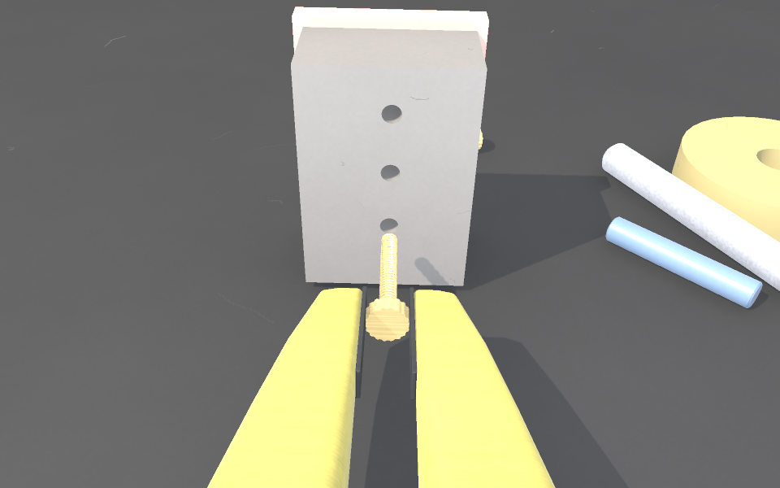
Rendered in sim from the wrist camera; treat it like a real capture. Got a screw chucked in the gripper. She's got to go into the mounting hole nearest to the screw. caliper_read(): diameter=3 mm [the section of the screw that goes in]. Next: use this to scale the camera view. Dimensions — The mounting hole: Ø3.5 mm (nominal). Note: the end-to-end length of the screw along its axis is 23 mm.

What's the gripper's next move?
It's lined up and straight, so push it straight in.
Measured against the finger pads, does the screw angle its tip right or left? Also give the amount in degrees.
0°
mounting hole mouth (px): (389, 225)
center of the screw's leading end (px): (389, 239)
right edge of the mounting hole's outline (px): (398, 226)
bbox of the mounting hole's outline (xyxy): [380, 218, 398, 233]
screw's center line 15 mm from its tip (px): (388, 292)
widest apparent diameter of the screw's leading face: 16 px
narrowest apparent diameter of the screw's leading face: 13 px
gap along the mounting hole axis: 4.0 mm
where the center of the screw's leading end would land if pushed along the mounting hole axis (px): (389, 226)
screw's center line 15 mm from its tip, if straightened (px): (388, 292)
